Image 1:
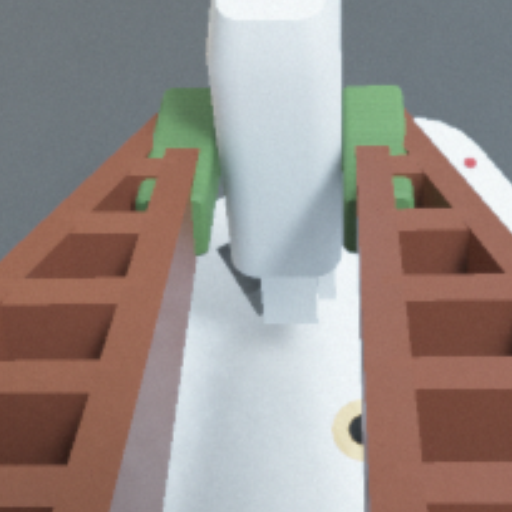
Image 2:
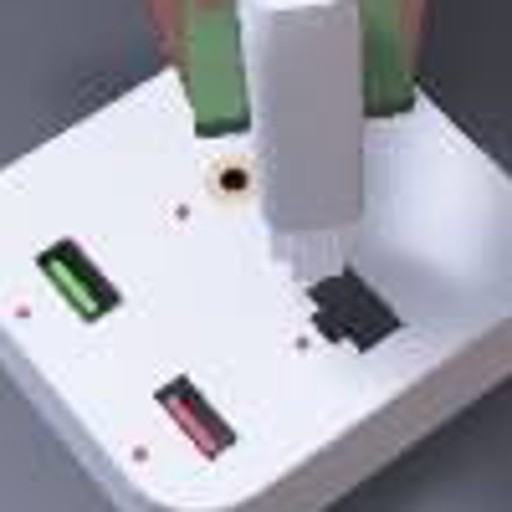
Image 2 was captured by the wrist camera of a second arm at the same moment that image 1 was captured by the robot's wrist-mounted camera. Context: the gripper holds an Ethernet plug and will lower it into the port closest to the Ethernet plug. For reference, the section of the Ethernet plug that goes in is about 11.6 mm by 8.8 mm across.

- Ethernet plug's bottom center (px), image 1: [292, 284]
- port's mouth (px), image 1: [260, 269]
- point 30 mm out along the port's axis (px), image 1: [246, 128]
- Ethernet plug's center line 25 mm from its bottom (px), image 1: [284, 163]
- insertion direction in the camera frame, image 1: [0.02, 0.69, 0.72]
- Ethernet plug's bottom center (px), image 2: [311, 241]
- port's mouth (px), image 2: [354, 308]
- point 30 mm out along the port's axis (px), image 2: [350, 174]
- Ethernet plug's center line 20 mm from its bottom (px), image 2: [306, 150]
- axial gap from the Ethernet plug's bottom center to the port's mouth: 6.9 mm
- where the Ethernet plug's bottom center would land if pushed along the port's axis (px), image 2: [313, 270]
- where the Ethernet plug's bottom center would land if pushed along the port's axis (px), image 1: [294, 312]
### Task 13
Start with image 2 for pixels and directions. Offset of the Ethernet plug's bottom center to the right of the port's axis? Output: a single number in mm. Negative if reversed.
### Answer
-5.2
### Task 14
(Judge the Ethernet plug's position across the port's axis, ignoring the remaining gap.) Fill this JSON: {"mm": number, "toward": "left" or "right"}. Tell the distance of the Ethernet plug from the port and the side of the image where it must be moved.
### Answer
{"mm": 5.2, "toward": "right"}
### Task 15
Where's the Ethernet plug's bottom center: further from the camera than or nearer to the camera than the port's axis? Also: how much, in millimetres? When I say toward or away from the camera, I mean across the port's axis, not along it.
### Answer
6.2 mm further
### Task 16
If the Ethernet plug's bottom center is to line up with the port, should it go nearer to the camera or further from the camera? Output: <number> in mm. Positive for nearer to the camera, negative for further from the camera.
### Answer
6.2
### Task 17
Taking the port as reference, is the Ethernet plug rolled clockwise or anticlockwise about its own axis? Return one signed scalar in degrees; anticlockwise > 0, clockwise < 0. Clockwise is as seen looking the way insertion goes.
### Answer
-31
